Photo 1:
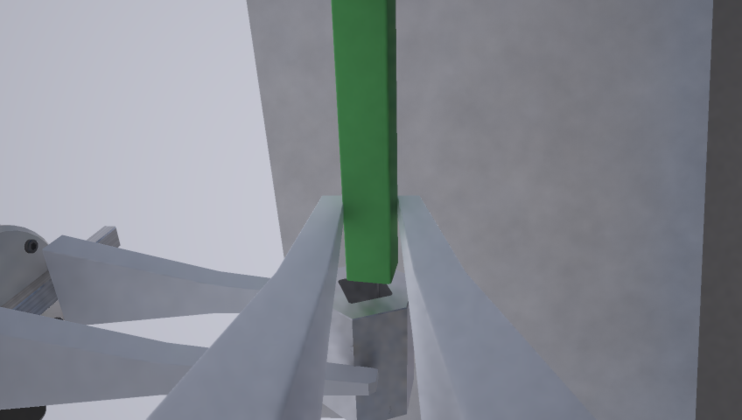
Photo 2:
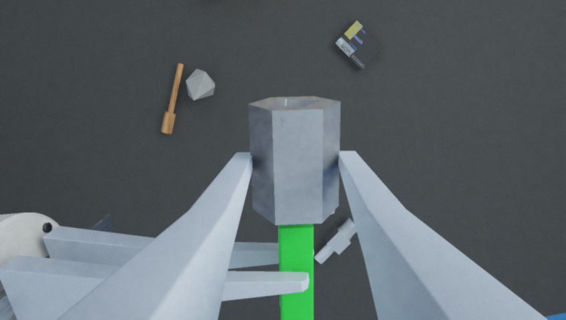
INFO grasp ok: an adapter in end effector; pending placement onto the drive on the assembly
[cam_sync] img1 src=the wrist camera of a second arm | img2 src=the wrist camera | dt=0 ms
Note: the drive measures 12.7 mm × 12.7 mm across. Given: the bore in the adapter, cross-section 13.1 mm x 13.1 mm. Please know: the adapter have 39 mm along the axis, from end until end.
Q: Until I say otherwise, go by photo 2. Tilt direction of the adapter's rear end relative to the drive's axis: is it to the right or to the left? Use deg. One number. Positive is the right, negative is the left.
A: 0
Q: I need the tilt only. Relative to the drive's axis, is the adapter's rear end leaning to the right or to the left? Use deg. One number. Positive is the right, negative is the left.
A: 0
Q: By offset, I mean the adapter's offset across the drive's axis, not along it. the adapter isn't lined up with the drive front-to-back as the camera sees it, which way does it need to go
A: back, away from the camera
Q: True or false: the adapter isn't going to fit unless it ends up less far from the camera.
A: False
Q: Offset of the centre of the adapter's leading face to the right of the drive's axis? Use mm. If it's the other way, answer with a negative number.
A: 0.4
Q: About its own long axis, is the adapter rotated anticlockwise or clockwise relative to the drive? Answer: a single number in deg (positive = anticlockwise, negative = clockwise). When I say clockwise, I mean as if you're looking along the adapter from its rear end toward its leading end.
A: -30
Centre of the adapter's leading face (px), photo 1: (364, 287)
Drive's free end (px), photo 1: (373, 270)
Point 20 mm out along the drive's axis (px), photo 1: (374, 327)
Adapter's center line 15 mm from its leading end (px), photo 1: (366, 329)
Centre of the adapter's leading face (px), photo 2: (295, 208)
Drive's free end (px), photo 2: (295, 220)
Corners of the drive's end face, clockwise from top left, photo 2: (277, 214), (309, 212), (313, 227), (278, 228)
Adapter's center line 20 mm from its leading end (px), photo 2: (295, 156)
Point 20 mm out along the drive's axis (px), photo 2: (294, 170)
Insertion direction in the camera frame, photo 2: [0.02, 0.96, 0.29]
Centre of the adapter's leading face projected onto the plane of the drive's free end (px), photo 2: (296, 223)
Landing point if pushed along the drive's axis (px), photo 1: (364, 269)
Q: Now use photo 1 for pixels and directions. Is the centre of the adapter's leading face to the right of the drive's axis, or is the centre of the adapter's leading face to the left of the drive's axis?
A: Left
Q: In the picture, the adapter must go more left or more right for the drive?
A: More right
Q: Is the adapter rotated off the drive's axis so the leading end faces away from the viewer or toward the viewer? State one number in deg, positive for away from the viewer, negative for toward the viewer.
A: 0
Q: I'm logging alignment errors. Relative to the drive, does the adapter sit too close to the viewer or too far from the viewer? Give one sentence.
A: It sits too far from the viewer.
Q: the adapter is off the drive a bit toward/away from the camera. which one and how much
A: away, 0.8 mm
